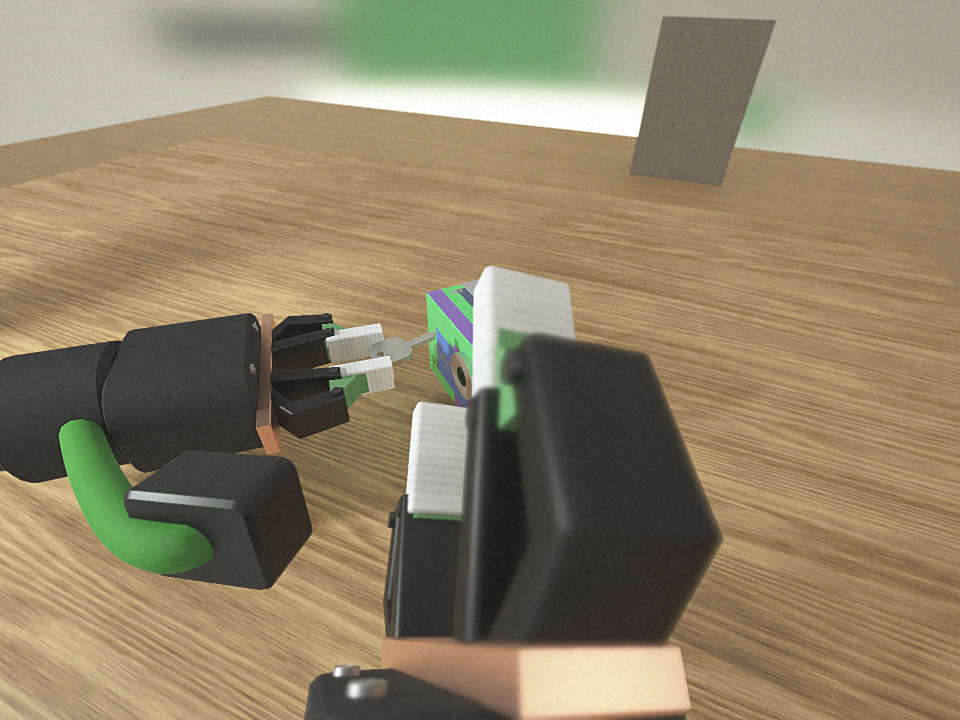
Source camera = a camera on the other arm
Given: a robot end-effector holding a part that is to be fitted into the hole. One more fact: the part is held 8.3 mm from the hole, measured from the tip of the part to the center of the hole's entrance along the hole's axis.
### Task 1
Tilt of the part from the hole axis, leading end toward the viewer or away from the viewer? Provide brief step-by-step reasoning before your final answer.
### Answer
If it were straight, the part would be seen about 72° from end-on
It's seen about 63° from end-on
Its rear end leans 72 - 63 = 9° toward the viewer, so its leading end points away from the viewer
Answer: away
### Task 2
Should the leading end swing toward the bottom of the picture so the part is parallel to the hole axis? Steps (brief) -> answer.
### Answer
Leading end at [435, 333]
30 mm back along its center line: [389, 352]
If it were straight, that would be at [384, 347]
The difference has a component of 6.9 px toward the bottom of the picture
At about 1.83 px/mm, that's 6.9 / 1.83 = 3.8 mm
Its rear end leans asin(3.8 / 30) = 7° that way, so its leading end points toward the top of the picture
Answer: yes
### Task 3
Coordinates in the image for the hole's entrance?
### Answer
[461, 376]
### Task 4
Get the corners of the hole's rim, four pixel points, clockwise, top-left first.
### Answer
[458, 371], [463, 378], [463, 381], [459, 375]
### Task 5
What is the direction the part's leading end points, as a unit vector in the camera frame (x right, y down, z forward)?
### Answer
[0.77, -0.37, 0.52]
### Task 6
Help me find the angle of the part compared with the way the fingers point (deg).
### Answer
21
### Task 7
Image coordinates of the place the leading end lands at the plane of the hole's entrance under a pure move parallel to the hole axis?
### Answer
[448, 330]
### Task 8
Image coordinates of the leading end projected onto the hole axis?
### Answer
[448, 380]
